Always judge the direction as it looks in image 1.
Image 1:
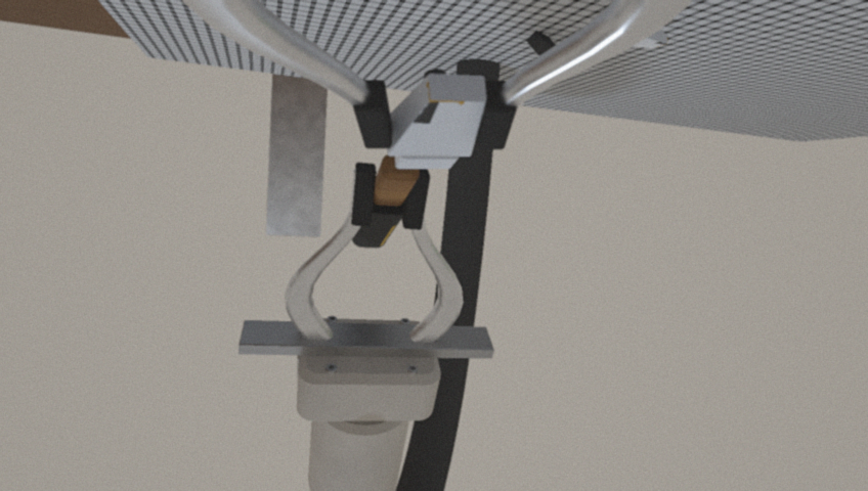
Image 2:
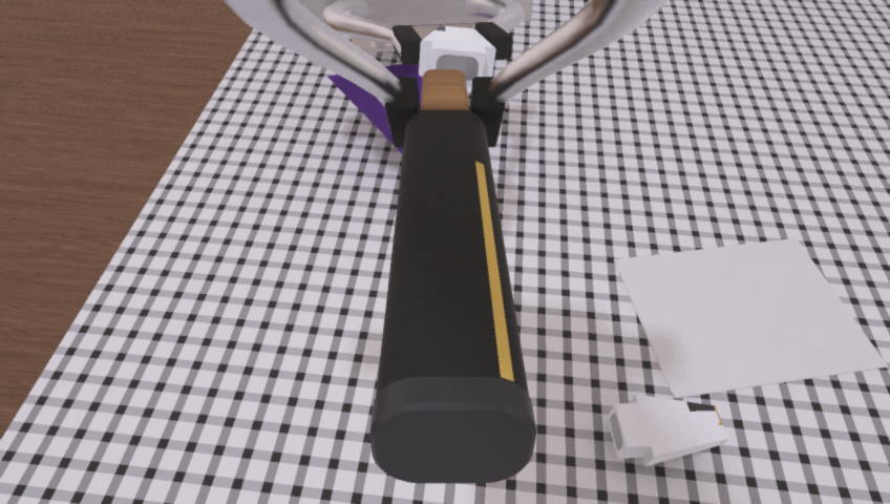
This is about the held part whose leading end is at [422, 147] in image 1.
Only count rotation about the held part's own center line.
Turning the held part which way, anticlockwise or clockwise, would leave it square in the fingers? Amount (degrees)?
4 deg clockwise

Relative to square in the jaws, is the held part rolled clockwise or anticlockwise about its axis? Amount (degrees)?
4 deg anticlockwise
